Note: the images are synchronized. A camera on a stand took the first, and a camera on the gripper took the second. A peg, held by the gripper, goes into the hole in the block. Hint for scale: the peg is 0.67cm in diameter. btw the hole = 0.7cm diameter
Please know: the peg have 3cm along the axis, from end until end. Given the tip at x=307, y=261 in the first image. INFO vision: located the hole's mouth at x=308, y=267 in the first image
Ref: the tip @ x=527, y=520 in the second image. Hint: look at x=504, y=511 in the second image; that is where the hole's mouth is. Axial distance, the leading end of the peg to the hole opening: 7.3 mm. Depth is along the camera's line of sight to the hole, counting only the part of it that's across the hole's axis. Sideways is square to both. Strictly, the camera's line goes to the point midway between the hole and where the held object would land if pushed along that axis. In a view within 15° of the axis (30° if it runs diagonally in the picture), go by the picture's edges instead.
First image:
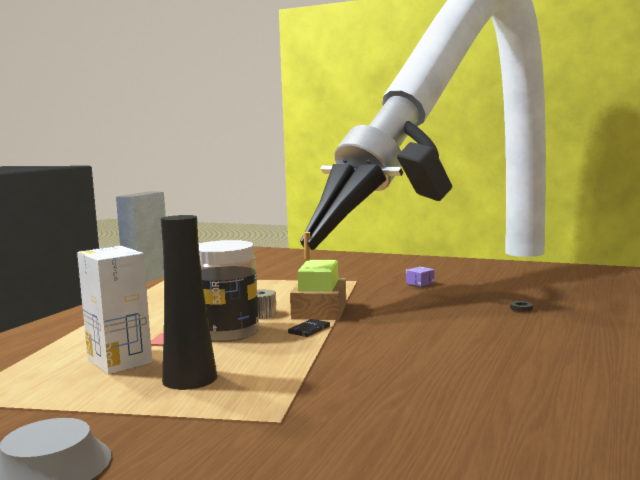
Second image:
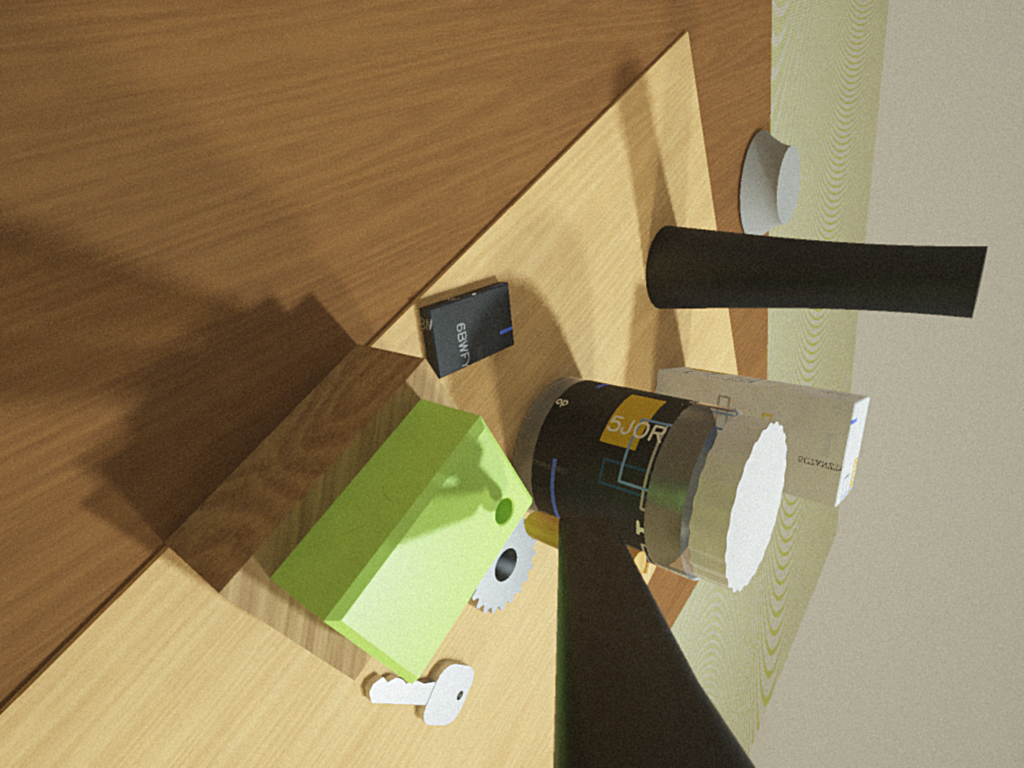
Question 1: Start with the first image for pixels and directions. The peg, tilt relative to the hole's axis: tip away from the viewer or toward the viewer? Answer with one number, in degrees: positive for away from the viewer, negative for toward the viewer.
0
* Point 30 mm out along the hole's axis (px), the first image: x=307, y=239
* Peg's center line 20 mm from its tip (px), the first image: x=307, y=242
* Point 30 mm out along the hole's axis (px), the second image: x=607, y=554
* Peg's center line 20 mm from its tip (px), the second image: x=597, y=549
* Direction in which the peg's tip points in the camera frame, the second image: [-0.76, -0.17, 0.63]
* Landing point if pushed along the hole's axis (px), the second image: x=504, y=511
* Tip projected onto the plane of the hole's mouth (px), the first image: x=308, y=267
